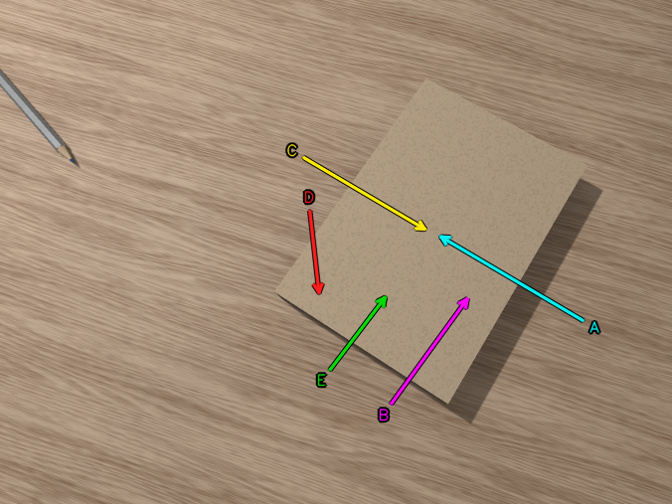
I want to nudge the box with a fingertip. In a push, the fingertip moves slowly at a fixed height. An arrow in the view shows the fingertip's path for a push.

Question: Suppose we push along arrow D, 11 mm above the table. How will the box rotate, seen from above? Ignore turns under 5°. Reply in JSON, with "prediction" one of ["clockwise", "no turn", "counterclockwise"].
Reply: {"prediction": "counterclockwise"}
